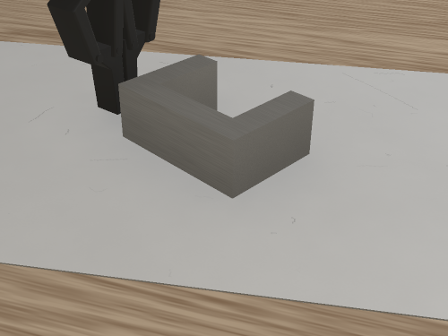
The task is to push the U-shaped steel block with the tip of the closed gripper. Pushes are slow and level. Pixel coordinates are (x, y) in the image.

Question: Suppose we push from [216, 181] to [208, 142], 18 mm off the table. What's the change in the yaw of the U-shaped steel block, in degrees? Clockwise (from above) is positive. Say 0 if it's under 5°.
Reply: -12
